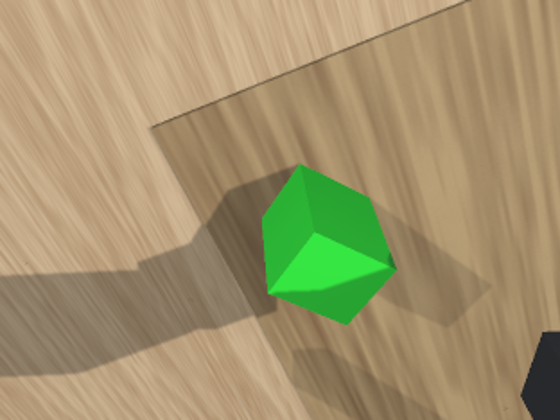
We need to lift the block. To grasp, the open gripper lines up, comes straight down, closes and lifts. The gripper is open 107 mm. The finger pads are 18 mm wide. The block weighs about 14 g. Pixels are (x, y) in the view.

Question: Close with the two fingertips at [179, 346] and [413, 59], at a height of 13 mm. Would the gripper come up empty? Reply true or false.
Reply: false
